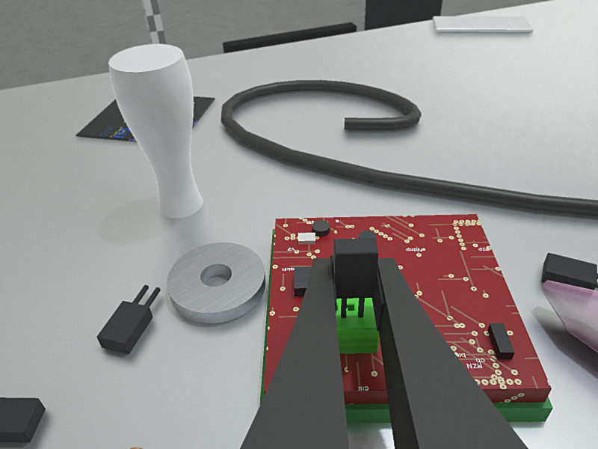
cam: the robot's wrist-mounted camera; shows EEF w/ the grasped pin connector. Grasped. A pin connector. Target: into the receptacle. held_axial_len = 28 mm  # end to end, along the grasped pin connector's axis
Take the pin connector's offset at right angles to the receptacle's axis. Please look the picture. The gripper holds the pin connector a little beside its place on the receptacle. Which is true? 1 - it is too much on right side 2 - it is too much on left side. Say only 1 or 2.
1
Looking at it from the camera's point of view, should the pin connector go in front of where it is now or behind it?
behind
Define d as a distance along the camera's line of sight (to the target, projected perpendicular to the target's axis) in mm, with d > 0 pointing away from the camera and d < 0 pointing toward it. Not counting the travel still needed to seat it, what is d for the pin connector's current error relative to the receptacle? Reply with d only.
-3.1
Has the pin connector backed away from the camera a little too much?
No
